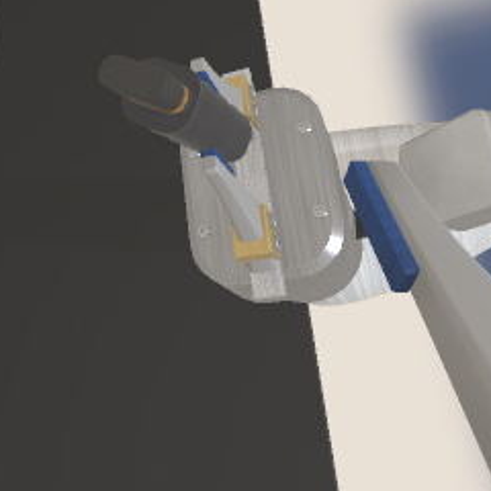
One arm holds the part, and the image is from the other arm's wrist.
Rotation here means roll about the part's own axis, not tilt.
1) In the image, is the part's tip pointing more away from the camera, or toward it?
Toward
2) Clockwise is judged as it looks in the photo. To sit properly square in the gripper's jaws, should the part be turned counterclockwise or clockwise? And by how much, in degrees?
32° counterclockwise
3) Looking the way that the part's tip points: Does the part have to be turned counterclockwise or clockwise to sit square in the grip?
Clockwise
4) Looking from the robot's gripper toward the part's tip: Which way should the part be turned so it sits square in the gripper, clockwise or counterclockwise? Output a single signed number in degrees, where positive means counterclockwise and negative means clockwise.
-32
